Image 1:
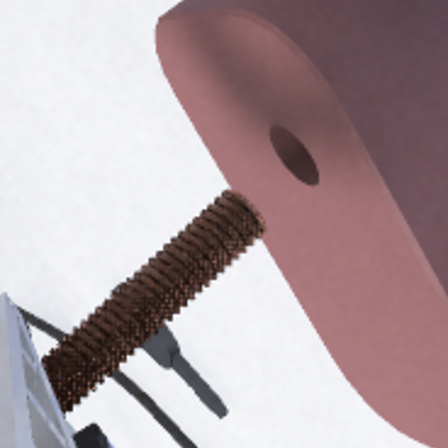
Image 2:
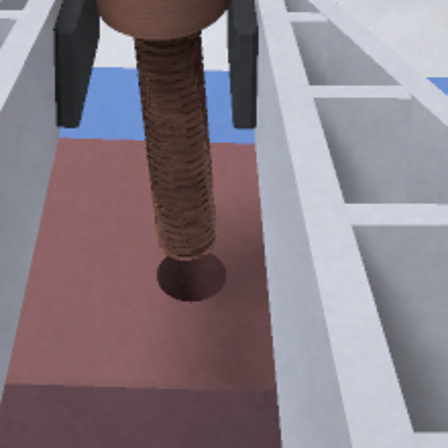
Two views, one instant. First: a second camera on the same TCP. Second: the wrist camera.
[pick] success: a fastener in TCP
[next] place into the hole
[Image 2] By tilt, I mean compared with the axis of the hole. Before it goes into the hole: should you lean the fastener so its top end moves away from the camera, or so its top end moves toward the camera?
away
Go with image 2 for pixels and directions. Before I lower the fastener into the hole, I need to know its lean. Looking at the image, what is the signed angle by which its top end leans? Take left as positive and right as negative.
4°
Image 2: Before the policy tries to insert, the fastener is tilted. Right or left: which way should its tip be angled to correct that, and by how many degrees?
Left, 4 degrees
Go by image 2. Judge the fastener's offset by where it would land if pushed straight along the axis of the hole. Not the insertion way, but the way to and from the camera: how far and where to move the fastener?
2.9 mm farther from the camera
